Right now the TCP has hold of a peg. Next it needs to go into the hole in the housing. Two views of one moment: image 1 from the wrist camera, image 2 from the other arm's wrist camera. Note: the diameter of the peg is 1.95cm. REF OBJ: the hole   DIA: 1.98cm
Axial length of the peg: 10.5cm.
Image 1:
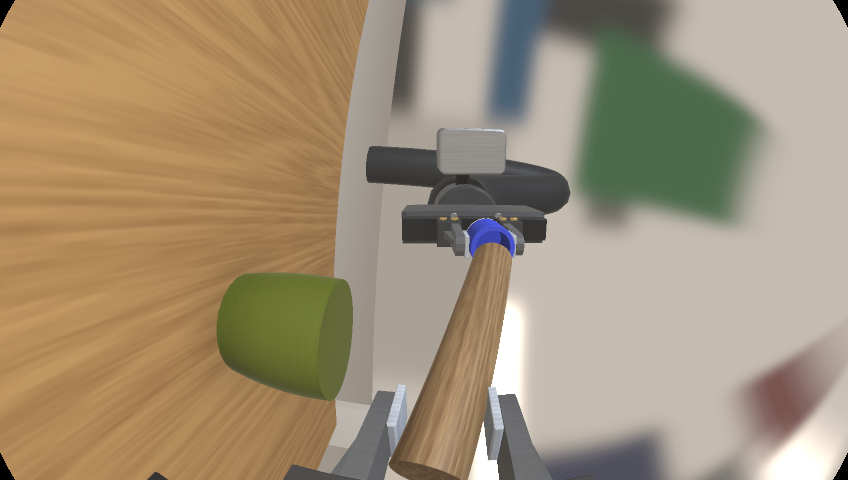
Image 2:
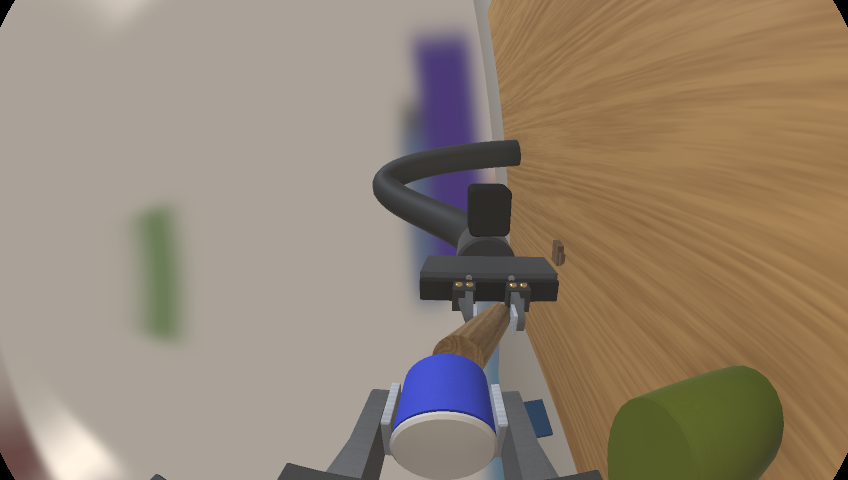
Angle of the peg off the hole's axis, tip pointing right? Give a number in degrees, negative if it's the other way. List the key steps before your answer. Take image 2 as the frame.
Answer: Tip at (457, 360)
50 mm back along its center line: (483, 333)
If it were straight, that would be at (454, 309)
The difference has a component of 27.9 px right
At about 1.93 px/mm, that's 27.9 / 1.93 = 14.5 mm
Its back end leans asin(14.5 / 50) = 17° that way, so its tip points left
=> -17
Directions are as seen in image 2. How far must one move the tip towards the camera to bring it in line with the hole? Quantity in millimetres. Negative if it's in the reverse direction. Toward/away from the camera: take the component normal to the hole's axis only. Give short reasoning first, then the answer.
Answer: Image 2: tip at (457, 360), hole at (445, 387)
Image 1: tip at (492, 260), hole at (493, 248)
Let g be the gap along the axis, d the offset away from image 2's camera, and s the offset to the right in image 2
s ≈ 3.9 mm
In image 2 it looks 9.8 mm out along the axis: 0.61 g - 0.79 d + 0.03 s = 9.8
In image 1 it looks 4.3 mm out along the axis: 0.32 g + 0.7 d - 0.64 s = 4.3
Solving: g = 17.9 mm, d = 1.5 mm
=> +1.5
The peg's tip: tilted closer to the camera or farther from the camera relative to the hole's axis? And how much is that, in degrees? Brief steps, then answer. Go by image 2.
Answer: Tip at (457, 360)
50 mm back along its center line: (483, 333)
If it were straight, that would be at (454, 309)
The difference has a component of 22.1 px farther from the camera
At about 1.74 px/mm, that's 22.1 / 1.74 = 12.7 mm
Its back end leans asin(12.7 / 50) = 15° that way, so its tip points closer to the camera
=> Closer, 15°
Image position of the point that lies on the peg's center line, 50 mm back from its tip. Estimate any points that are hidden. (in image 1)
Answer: (474, 330)
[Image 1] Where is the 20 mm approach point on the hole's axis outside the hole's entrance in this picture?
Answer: (501, 258)
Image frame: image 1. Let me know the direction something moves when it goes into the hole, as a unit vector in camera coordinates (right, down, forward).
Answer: [0.02, -0.22, 0.97]
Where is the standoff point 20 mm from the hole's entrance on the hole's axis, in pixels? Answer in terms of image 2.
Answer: (446, 354)
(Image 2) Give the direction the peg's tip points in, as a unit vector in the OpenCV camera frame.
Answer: [-0.37, -0.10, -0.92]
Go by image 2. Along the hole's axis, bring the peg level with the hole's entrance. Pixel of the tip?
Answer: (458, 390)
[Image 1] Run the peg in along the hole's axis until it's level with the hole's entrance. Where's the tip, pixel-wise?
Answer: (486, 250)
